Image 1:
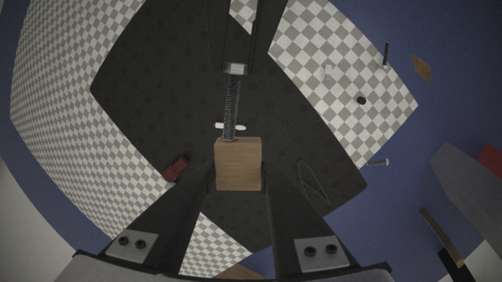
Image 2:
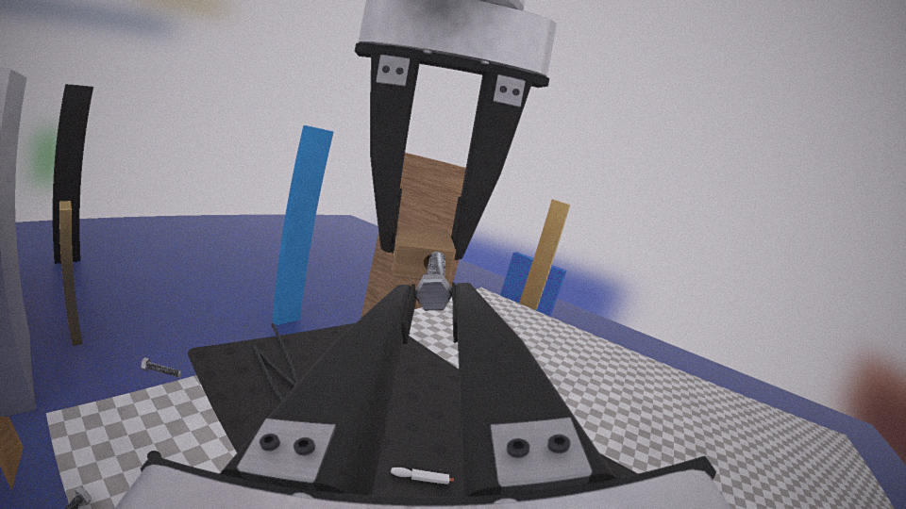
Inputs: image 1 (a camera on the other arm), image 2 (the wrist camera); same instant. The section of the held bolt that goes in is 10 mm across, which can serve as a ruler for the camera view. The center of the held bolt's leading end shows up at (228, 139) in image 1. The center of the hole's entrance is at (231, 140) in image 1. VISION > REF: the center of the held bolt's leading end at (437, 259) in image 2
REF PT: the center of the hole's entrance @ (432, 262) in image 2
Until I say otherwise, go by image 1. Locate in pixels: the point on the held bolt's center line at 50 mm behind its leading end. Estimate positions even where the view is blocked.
(235, 74)

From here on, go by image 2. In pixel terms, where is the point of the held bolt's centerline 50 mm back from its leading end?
(434, 289)

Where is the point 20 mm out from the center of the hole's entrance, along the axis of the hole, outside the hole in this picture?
(435, 276)

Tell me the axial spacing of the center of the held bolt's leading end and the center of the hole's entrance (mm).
1.7 mm

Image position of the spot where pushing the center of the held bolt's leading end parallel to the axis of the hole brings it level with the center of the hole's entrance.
(437, 258)

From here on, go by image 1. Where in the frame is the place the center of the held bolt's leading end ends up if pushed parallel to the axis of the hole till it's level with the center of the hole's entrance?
(228, 141)

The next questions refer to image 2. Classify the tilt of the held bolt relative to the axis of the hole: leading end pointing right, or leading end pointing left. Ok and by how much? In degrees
right, 5°

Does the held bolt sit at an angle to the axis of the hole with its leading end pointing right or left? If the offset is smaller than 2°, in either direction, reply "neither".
right

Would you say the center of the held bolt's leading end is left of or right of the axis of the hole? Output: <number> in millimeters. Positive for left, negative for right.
-3.2

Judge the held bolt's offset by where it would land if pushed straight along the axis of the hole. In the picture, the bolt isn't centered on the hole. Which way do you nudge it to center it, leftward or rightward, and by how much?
Leftward, 3.2 mm

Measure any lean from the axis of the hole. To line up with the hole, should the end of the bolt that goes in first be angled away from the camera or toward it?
toward

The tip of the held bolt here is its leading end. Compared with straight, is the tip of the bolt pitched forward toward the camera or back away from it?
The tip is pitched back away from the camera.

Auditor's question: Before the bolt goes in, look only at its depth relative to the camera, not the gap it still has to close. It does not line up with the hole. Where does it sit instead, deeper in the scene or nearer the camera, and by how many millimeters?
Nearer the camera, 2.4 mm

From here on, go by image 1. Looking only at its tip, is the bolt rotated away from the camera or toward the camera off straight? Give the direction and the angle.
Away from the camera, 5°

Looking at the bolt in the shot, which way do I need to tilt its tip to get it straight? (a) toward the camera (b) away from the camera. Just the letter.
a
